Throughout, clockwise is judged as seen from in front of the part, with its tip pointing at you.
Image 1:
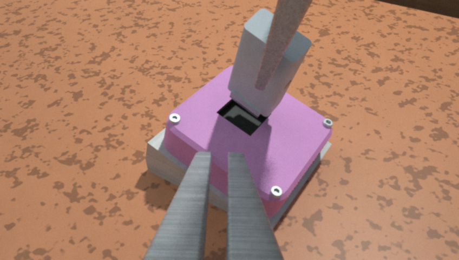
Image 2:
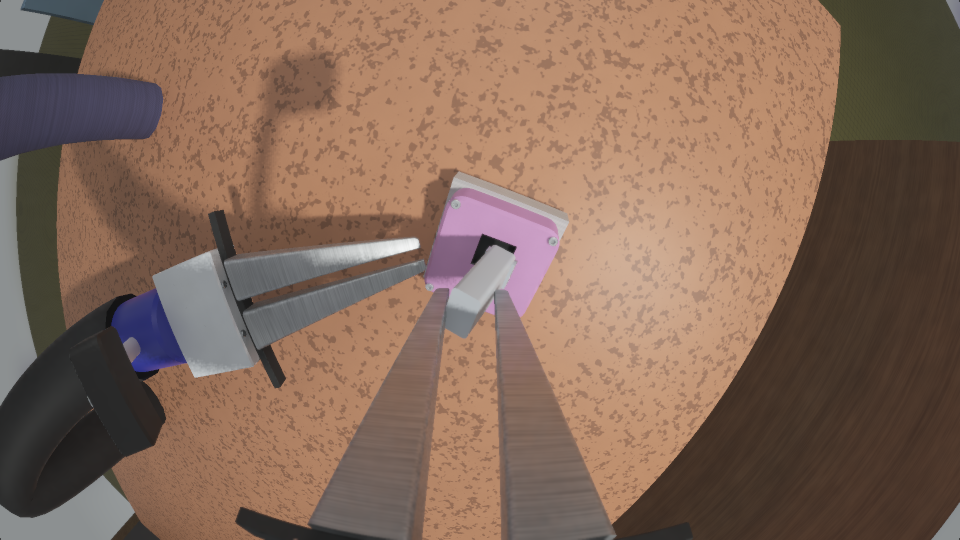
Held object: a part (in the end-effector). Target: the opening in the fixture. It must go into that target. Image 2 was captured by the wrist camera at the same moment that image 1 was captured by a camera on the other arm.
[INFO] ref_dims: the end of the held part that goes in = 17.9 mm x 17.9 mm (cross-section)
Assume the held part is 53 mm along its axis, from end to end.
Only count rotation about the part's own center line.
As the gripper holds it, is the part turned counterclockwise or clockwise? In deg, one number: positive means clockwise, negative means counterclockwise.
-17.7
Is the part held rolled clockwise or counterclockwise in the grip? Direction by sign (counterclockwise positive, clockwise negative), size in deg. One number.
+17.7
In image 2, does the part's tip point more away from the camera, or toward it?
Away
